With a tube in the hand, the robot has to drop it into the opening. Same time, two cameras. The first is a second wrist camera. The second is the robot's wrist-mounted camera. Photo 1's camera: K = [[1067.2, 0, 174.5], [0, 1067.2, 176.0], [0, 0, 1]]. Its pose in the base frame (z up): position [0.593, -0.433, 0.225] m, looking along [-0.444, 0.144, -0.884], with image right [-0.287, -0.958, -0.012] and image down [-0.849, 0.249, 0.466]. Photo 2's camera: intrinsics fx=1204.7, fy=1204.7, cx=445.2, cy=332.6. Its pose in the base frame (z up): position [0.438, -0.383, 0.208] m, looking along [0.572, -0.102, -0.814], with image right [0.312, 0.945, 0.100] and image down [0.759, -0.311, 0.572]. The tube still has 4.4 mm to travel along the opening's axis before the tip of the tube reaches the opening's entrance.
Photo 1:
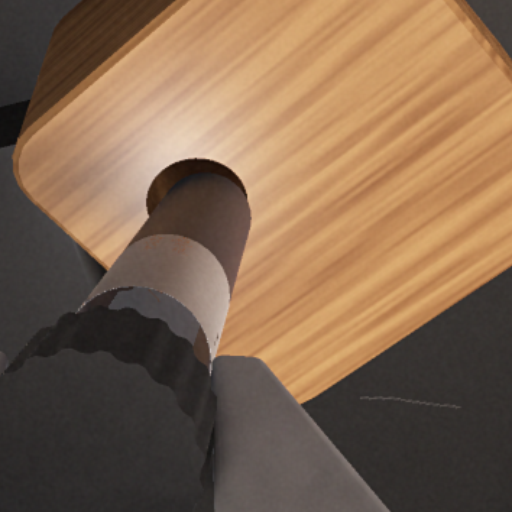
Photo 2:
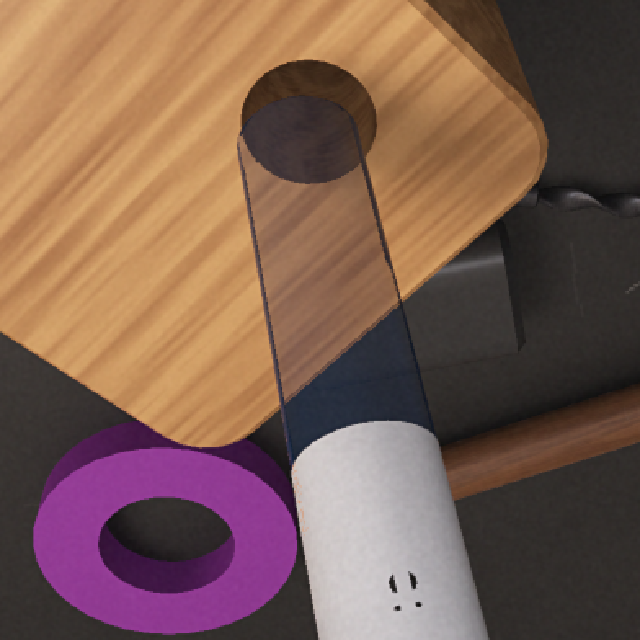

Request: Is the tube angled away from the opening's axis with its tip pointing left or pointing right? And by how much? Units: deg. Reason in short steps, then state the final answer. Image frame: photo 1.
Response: Tip at (206, 216)
50 mm back along its center line: (167, 294)
If it were straight, that would be at (211, 403)
The difference has a component of 40.6 px left
At about 7.61 px/mm, that's 40.6 / 7.61 = 5.3 mm
Its tail end leans asin(5.3 / 50) = 6° that way, so its tip points right
Answer: right, 6 degrees
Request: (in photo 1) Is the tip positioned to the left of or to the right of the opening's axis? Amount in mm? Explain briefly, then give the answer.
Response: Tip at (206, 216), opening at (196, 203)
Gap along the axis ≈ 4.4 mm
Pushed straight in, it lands at (205, 204)
Its miss has a component of 8.8 px right
Scale that way ≈ 5.6 px/mm
Offset = 8.8 / 5.6 = 1.6 mm
Answer: right, 1.6 mm
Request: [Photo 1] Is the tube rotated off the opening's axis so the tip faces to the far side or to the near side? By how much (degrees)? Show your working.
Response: Tip at (206, 216)
50 mm back along its center line: (167, 294)
If it were straight, that would be at (211, 403)
The difference has a component of 97.1 px to the near side
At about 6.16 px/mm, that's 97.1 / 6.16 = 15.8 mm
Its tail end leans asin(15.8 / 50) = 18° that way, so its tip points to the far side
Answer: far side, 18 degrees
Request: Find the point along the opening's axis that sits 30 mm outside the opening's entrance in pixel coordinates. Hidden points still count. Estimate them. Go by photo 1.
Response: (198, 298)
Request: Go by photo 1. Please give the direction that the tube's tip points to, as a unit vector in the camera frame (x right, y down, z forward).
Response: [0.13, -0.16, 0.98]
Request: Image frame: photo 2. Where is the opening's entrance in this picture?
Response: (309, 123)
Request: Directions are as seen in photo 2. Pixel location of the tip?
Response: (297, 137)
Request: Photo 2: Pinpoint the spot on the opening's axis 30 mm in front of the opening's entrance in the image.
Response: (311, 237)
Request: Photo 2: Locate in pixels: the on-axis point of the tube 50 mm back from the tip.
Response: (365, 461)
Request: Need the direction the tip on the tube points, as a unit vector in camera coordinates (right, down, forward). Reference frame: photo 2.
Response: [-0.22, -0.79, 0.58]
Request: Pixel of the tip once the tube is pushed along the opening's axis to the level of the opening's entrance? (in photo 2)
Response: (297, 123)
